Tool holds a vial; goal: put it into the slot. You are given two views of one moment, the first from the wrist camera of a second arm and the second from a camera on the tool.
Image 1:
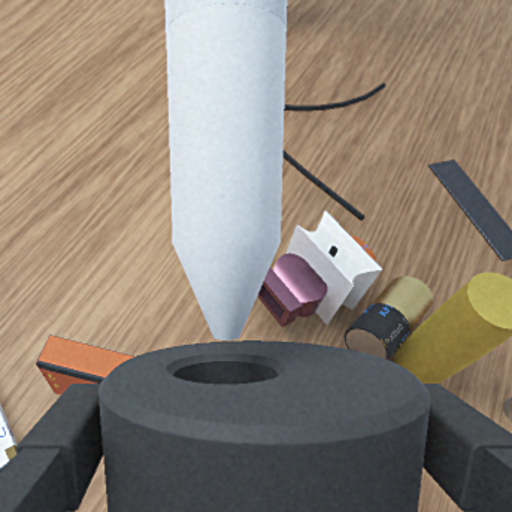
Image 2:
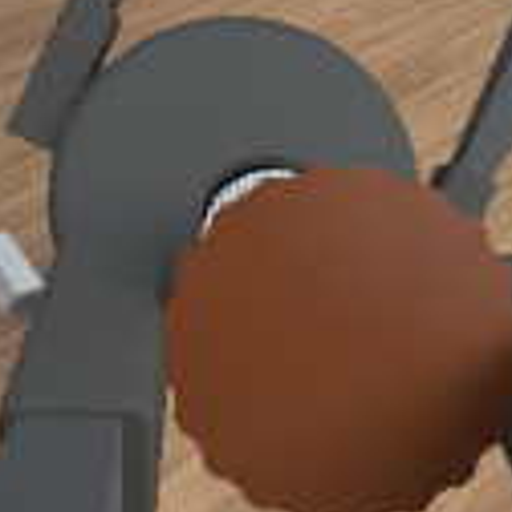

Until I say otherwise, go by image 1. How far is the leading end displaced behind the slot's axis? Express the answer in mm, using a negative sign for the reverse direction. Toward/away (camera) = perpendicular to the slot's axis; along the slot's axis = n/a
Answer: 0

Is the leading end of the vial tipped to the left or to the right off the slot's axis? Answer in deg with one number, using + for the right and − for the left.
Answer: 0
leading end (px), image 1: (226, 337)
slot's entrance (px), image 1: (225, 366)
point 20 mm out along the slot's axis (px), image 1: (225, 282)
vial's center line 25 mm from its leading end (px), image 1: (226, 227)
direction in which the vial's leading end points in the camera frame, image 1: [0.01, 0.97, 0.23]
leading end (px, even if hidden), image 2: (265, 230)
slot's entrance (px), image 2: (264, 229)
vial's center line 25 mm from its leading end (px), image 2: (273, 242)
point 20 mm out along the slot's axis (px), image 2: (269, 237)
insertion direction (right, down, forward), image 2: [-0.01, -0.05, 1.00]
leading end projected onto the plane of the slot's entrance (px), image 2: (263, 227)
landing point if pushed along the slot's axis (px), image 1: (226, 367)
